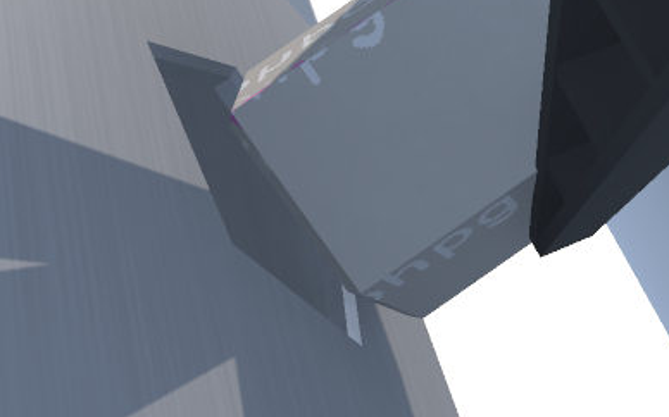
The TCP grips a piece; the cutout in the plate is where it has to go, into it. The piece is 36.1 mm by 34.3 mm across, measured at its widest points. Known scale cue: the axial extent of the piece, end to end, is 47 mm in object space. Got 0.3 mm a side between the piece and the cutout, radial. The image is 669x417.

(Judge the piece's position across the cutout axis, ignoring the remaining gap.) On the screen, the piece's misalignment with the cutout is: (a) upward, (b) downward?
(b) downward

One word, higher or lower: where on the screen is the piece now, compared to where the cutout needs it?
lower

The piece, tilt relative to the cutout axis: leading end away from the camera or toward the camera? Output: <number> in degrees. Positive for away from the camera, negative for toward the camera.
-4

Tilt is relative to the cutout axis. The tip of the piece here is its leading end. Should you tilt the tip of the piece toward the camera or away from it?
away

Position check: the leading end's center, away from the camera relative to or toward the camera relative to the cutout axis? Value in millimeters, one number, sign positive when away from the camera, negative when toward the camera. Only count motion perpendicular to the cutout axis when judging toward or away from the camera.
3.7

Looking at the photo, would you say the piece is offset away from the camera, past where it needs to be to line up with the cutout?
Yes

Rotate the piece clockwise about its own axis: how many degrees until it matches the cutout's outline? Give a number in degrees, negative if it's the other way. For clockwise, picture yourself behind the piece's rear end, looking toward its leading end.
22

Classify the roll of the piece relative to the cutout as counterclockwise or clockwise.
Counterclockwise

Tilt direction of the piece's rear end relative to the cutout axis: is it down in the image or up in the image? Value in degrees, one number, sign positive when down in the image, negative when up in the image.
-4

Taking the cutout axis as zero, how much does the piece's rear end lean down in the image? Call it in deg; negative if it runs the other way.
-4
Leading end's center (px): [317, 204]
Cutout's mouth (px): [269, 184]
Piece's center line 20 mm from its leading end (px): [461, 104]
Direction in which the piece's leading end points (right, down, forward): [-0.82, 0.57, -0.03]
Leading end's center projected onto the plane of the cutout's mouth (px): [299, 214]
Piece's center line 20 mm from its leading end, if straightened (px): [468, 116]
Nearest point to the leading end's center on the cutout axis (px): [288, 174]
